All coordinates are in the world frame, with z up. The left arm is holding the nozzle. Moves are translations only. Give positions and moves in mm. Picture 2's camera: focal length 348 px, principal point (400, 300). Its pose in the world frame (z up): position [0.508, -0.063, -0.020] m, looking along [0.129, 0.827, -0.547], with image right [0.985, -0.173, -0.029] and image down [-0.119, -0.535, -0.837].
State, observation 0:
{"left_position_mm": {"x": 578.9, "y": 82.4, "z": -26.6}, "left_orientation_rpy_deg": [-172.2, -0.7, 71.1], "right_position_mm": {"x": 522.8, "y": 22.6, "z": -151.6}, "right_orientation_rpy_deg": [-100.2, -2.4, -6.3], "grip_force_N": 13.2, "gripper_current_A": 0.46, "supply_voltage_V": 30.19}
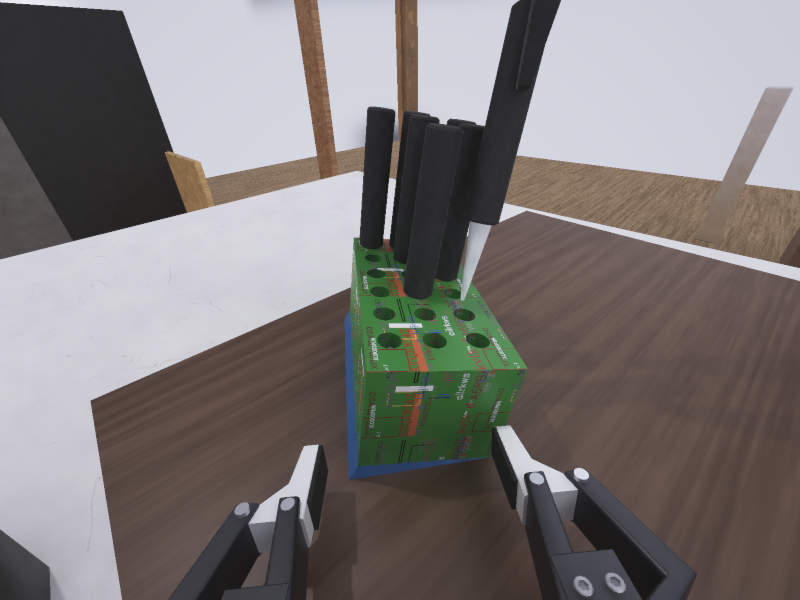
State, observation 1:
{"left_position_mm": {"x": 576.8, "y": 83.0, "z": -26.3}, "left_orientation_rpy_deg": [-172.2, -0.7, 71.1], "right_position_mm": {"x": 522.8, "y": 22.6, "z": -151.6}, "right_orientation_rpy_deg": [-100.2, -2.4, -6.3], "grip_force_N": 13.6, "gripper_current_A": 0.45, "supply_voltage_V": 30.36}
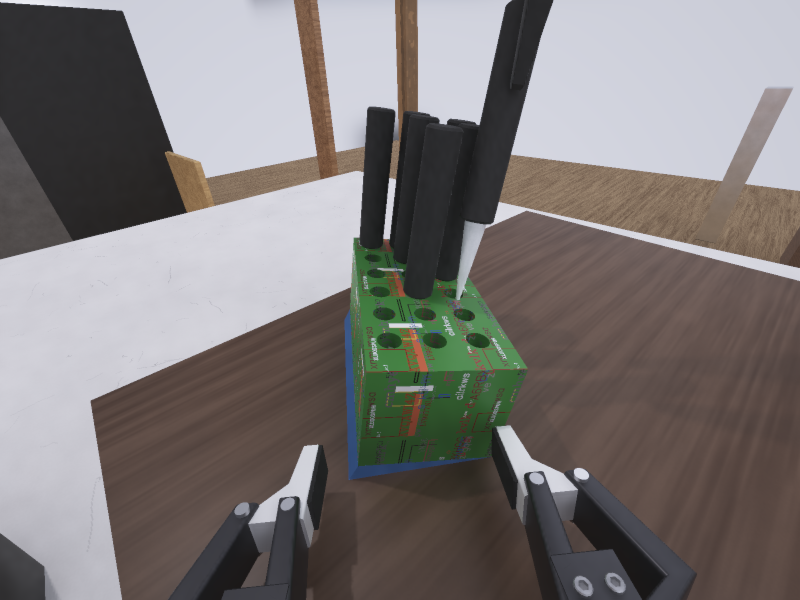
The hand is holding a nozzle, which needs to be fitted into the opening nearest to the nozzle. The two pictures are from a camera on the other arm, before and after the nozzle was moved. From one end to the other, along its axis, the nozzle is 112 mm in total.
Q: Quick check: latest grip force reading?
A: 13.6 N
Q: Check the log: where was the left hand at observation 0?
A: {"x": 578.9, "y": 82.4, "z": -26.6}
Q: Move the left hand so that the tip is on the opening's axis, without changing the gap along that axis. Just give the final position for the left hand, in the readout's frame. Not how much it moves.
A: {"x": 579.9, "y": 78.5, "z": -26.8}
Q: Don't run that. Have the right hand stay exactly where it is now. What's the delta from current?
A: {"x": 0.0, "y": 0.0, "z": 0.0}
